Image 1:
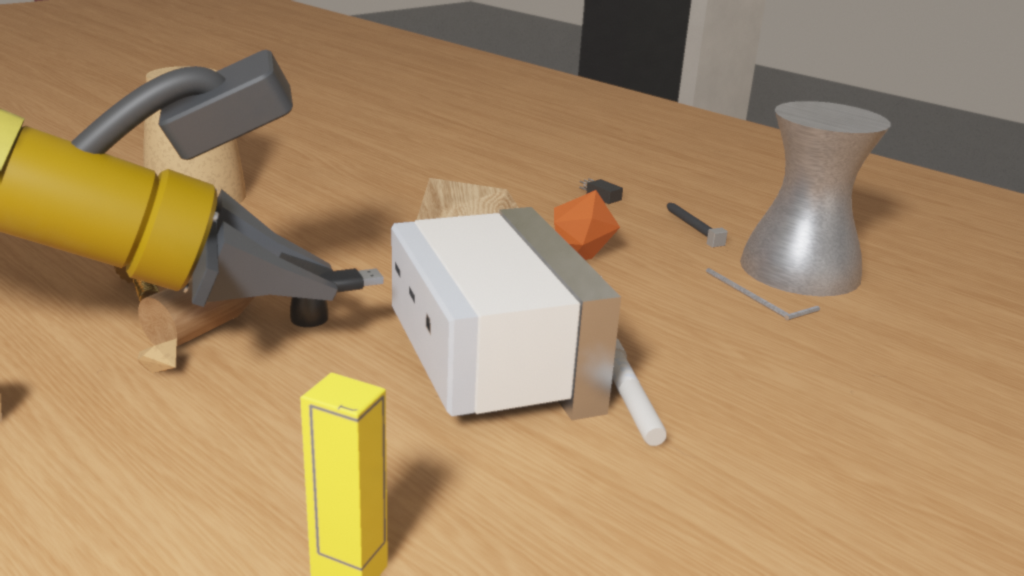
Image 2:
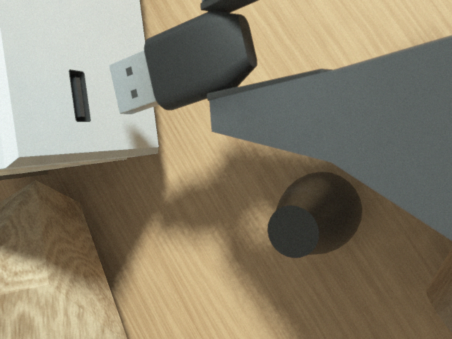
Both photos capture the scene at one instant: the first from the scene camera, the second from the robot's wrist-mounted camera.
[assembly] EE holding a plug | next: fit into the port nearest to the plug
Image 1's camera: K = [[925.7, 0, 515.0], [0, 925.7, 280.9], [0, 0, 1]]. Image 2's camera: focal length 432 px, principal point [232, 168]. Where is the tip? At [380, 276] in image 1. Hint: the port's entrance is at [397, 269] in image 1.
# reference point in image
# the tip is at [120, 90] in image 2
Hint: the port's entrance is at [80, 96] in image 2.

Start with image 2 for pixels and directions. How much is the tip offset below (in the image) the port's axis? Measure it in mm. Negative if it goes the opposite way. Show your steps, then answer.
Tip at [120, 90], port at [80, 96]
Gap along the axis ≈ 10.0 mm
Pushed straight in, it lands at [88, 97]
Its miss has a component of 2.9 px toward the bottom of the picture
Scale that way ≈ 4.15 px/mm
Offset = 2.9 / 4.15 = 0.7 mm
=> 0.7

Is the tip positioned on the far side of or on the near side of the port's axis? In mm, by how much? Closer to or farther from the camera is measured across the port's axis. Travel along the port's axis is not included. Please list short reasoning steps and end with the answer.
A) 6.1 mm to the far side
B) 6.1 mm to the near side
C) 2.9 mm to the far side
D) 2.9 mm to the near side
Image 2: tip at [120, 90], port at [80, 96]
Image 1: tip at [380, 276], port at [397, 269]
Let g be the gap along the axis, d the offset away from image 2's camera, and s the offset downward in image 2
s ≈ 0.7 mm
In image 2 it looks 9.3 mm out along the axis: 0.73 g + 0.68 d = 9.3
In image 1 it looks 2.6 mm across the axis (down is positive): 0.97 d - 0.24 s = 2.6
Solving: g = 10.1 mm, d = 2.9 mm
=> C

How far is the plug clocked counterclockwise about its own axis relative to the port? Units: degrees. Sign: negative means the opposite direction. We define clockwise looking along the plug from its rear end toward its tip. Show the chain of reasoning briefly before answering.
Across its tip, its midline runs from [114, 66] to [125, 114]
Matched to the port, that would run from [114, 66] to [125, 114]
So it's rolled about 0°
=> 0

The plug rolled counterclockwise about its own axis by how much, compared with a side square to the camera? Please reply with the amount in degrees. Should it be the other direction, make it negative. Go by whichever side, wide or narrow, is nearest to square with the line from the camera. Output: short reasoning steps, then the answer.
Across its tip, its midline runs from [114, 66] to [125, 114]
Square to the camera, that would run from [109, 66] to [130, 113]
So it's rolled about 18° clockwise
=> -18

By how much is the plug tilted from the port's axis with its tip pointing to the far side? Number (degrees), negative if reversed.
1

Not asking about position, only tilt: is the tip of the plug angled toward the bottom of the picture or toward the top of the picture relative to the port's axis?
Down

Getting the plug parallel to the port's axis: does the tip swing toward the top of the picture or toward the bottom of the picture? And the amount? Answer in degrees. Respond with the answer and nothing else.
7° up
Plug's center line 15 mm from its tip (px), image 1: [354, 279]
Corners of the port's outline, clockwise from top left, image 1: [394, 260], [400, 270], [400, 278], [394, 268]
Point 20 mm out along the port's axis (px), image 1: [362, 273]
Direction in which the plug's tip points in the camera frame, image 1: [0.89, -0.12, 0.44]
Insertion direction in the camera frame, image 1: [0.94, -0.11, 0.33]
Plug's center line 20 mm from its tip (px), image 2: [187, 64]
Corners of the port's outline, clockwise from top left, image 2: [68, 68], [84, 71], [91, 122], [75, 122]
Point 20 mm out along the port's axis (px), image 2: [146, 81]
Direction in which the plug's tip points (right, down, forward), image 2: [-0.86, 0.20, 0.47]
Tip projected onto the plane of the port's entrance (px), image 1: [397, 274]

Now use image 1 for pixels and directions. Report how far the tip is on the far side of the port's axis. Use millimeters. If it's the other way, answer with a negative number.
1.4

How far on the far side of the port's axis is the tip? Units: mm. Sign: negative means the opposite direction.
1.4
